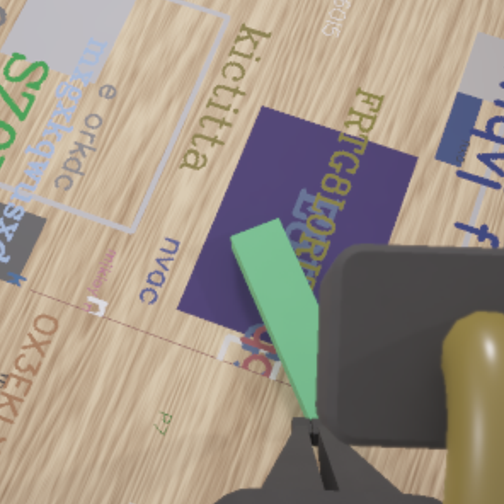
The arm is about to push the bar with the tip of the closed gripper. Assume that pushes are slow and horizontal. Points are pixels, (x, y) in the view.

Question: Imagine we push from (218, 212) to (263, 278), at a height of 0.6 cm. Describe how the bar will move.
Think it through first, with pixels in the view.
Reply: In the view, it goes mostly down.
The center of mass is at (296, 326).
The push's line passes through the center of mass.
Pushing down, through the center of mass, slides it with almost no turn.
Answer: It slides along with almost no turn.
